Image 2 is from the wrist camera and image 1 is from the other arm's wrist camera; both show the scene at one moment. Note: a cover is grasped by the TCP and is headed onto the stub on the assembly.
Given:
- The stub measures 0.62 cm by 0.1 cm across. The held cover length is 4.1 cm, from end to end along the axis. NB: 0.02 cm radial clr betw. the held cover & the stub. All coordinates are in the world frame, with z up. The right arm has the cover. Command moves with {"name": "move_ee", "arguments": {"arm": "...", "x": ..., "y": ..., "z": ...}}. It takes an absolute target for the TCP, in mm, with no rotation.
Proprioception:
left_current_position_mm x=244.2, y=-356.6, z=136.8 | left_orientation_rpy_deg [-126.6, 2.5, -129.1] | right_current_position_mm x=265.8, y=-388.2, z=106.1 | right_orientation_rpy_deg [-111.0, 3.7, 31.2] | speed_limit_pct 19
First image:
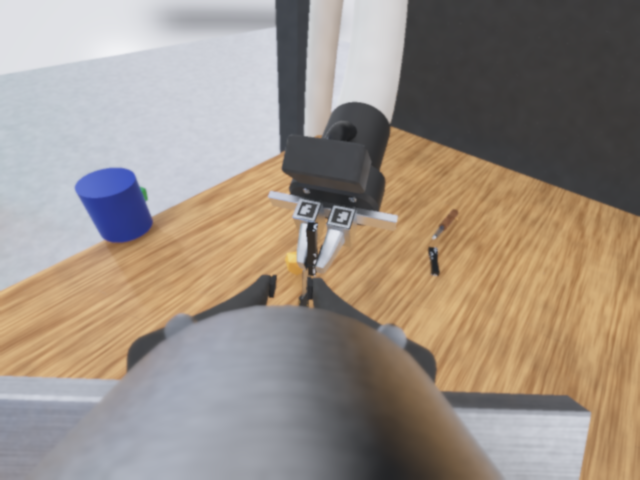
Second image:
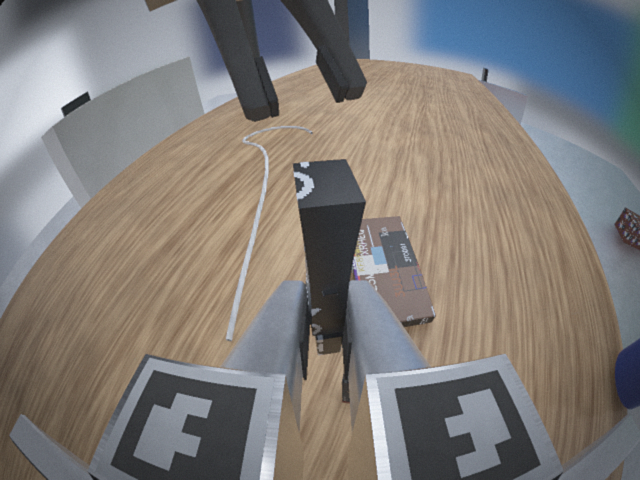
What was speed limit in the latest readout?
19%
